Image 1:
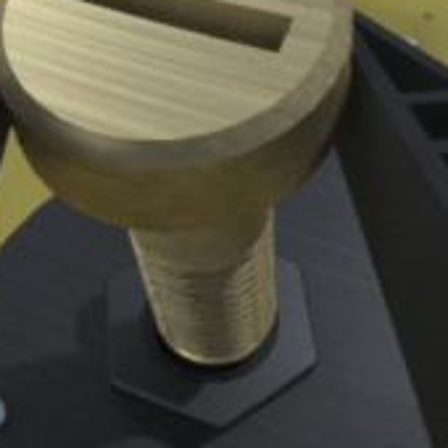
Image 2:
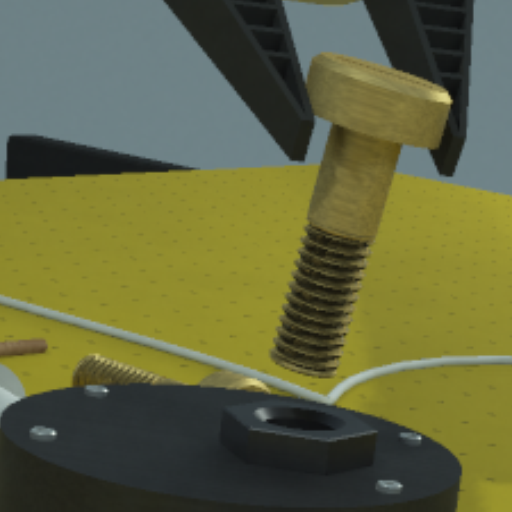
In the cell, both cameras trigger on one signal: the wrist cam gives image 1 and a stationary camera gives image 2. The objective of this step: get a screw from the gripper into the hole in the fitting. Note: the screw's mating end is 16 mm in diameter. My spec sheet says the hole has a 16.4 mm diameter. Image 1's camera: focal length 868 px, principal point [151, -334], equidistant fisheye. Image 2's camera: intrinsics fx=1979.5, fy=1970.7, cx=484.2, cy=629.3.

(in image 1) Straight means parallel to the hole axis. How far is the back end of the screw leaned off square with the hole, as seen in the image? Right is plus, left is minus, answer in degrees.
-9°
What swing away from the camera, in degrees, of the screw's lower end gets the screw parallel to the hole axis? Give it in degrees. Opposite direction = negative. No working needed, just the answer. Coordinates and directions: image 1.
3
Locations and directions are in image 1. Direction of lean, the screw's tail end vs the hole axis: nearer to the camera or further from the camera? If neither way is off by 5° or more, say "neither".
neither
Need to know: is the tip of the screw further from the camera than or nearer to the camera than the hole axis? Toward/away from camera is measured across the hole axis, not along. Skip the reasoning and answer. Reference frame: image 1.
Nearer
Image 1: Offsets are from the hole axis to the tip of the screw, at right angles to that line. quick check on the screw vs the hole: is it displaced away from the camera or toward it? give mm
toward the camera, 2.5 mm
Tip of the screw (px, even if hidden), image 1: [216, 315]
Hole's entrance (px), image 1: [210, 322]
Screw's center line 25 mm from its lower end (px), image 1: [203, 235]
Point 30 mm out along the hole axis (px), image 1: [228, 249]
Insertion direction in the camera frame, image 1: [-0.02, 0.88, 0.48]
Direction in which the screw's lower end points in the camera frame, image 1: [0.11, 0.91, 0.40]
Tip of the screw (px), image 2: [302, 366]
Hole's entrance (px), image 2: [300, 418]
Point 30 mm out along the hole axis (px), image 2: [315, 284]
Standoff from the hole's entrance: 11.2 mm
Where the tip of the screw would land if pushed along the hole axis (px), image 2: [297, 415]
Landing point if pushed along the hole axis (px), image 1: [210, 337]
